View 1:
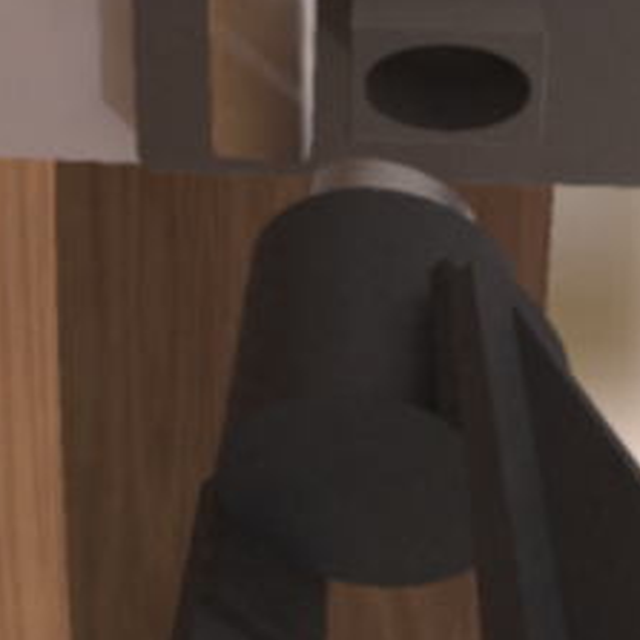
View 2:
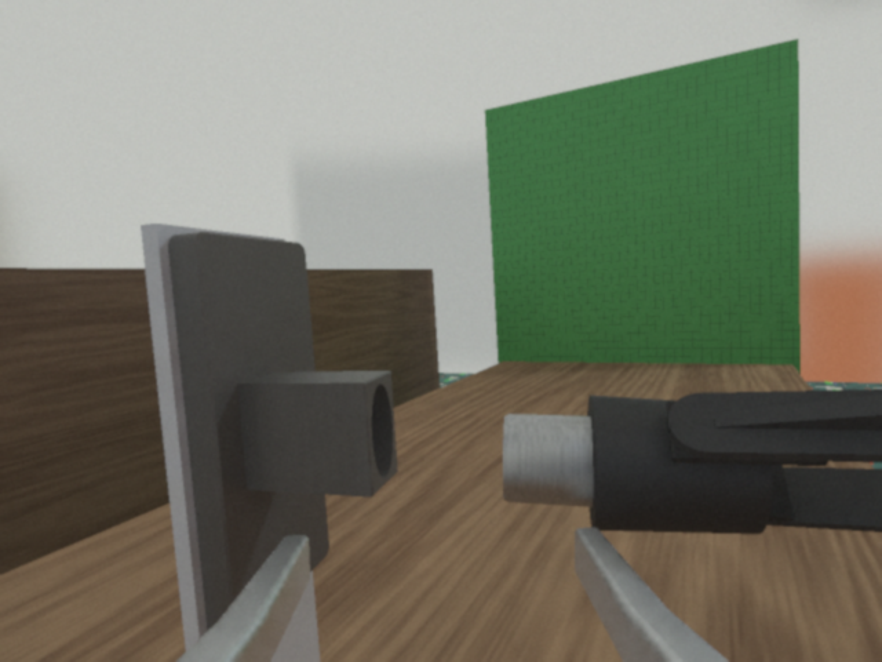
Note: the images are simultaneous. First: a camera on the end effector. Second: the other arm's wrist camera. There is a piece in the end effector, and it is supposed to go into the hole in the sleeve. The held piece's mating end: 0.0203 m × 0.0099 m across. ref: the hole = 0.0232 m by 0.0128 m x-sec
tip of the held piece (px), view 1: x=395, y=199
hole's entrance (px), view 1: x=447, y=88
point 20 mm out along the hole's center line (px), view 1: x=451, y=144
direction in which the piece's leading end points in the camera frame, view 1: [0.06, -0.44, 0.90]
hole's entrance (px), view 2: x=382, y=430
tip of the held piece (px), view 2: x=504, y=457
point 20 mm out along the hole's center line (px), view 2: x=461, y=432
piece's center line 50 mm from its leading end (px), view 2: x=733, y=467
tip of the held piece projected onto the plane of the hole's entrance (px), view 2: x=390, y=453
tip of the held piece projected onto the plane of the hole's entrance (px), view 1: x=396, y=111

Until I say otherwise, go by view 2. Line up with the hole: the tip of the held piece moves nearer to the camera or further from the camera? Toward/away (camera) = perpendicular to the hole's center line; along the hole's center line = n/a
nearer

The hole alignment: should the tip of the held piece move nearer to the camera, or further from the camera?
nearer

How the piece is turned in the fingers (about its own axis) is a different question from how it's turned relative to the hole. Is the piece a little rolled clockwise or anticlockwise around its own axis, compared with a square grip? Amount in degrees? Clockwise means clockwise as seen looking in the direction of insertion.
anticlockwise, 26°

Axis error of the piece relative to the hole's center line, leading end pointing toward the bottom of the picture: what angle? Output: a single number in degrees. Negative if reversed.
-1

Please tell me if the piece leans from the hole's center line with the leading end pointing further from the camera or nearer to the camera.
nearer

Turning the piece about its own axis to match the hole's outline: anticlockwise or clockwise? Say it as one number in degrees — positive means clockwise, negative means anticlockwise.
-19

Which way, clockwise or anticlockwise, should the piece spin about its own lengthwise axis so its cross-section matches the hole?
anticlockwise

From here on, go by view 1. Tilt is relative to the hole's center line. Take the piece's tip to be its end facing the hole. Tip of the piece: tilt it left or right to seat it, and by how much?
Left by 3°
